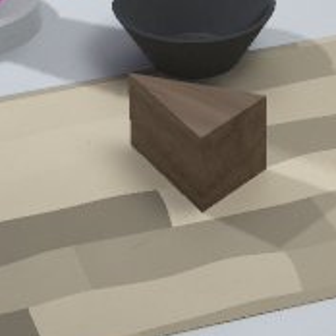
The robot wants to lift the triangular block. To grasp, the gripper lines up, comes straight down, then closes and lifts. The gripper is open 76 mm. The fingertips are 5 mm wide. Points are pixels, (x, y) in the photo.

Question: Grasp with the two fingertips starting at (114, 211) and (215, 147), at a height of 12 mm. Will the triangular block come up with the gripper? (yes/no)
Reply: no
